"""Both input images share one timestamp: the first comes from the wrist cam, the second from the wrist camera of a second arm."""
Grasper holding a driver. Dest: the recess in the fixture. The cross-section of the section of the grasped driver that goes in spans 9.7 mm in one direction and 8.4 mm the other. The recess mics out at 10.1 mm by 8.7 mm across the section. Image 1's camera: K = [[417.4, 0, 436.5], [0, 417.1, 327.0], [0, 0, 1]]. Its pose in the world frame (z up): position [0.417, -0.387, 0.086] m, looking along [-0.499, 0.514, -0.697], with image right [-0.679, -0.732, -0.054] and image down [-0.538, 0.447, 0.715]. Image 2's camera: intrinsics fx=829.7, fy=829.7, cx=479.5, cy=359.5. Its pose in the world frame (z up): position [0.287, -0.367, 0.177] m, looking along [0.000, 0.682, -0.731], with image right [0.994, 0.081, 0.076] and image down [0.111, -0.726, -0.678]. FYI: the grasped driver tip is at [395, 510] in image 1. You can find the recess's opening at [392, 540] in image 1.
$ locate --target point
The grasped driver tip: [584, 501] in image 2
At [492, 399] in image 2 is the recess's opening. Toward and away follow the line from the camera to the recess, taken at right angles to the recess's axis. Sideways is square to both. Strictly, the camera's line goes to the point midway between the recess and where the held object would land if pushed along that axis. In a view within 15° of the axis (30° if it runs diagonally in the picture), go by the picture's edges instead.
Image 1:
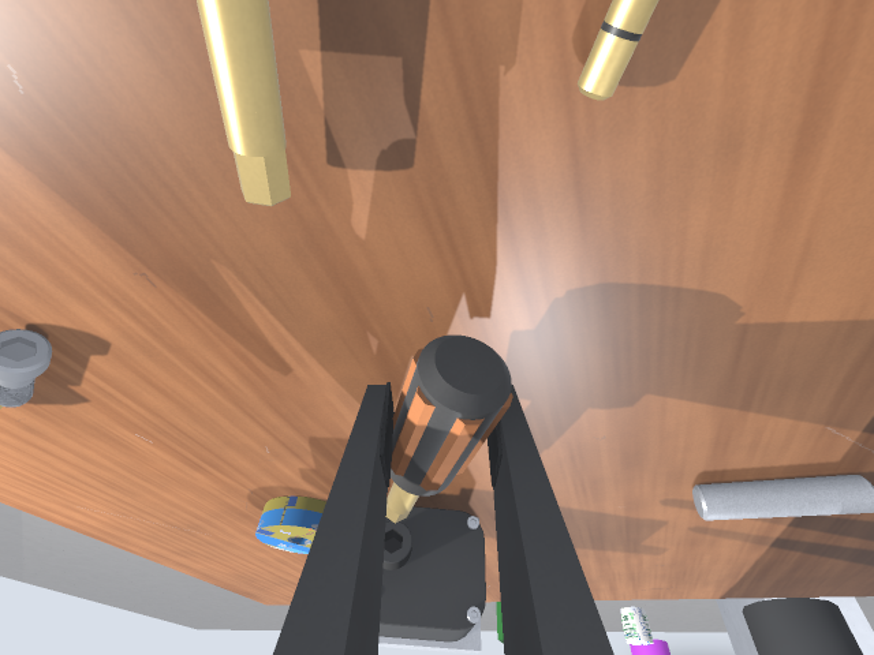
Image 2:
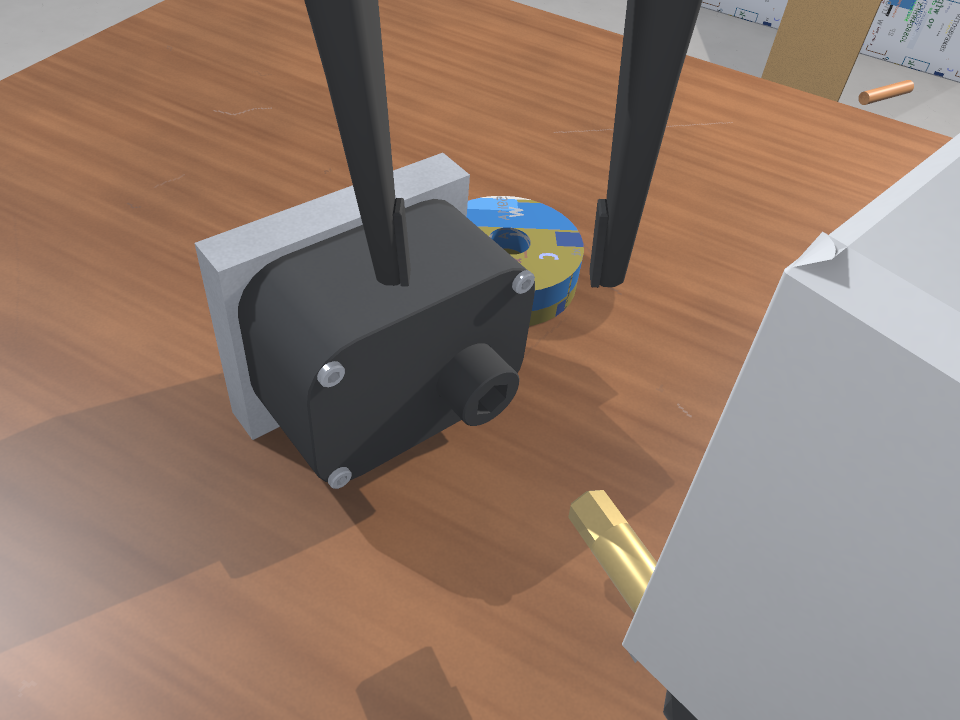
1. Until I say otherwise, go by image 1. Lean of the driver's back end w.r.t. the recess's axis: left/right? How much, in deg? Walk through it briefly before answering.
Tip at [395, 510]
50 mm back along its center line: [426, 449]
If it were straight, that would be at [397, 443]
The difference has a component of 29.3 px right
At about 3.5 px/mm, that's 29.3 / 3.5 = 8.4 mm
Its back end leans asin(8.4 / 50) = 10° that way, so its tip points left
Answer: right, 10°
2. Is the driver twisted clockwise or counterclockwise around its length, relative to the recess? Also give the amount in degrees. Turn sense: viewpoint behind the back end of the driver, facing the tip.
counterclockwise, 3°
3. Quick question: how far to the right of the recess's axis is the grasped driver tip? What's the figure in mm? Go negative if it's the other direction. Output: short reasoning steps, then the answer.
Tip at [395, 510], recess at [392, 540]
Gap along the axis ≈ 33.4 mm
Pushed straight in, it lands at [395, 539]
Its miss has a component of 2.6 px right
Scale that way ≈ 2.35 px/mm
Offset = 2.6 / 2.35 = 1.1 mm
Answer: 1.1
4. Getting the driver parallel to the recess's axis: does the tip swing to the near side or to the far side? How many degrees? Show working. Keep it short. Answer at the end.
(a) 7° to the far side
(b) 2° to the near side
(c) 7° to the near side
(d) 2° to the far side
Tip at [395, 510]
50 mm back along its center line: [426, 449]
If it were straight, that would be at [397, 443]
The difference has a component of 4.5 px to the near side
At about 3.21 px/mm, that's 4.5 / 3.21 = 1.4 mm
Its back end leans asin(1.4 / 50) = 2° that way, so its tip points to the far side
Answer: b
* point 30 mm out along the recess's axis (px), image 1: [392, 514]
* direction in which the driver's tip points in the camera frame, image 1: [-0.25, 0.66, 0.71]
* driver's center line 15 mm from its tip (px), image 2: [624, 557]
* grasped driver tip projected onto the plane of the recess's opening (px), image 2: [488, 403]
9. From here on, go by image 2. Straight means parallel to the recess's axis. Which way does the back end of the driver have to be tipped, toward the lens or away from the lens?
Away from the lens
